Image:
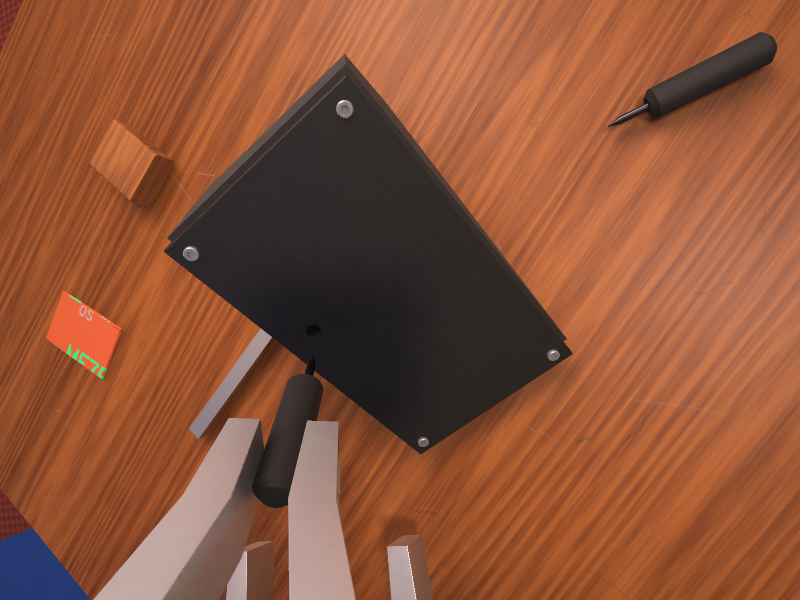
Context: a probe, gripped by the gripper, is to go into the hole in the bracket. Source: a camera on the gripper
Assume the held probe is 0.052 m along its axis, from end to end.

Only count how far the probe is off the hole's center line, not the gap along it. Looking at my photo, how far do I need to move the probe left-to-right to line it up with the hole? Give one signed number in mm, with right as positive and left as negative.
-1 mm
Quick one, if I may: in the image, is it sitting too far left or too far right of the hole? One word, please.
right
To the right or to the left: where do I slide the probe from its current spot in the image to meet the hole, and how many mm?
To the left, 1 mm
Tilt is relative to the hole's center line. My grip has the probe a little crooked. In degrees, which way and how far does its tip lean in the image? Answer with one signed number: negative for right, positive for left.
-6°
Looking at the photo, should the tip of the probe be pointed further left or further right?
It should be pointed further left.
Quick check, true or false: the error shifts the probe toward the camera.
False
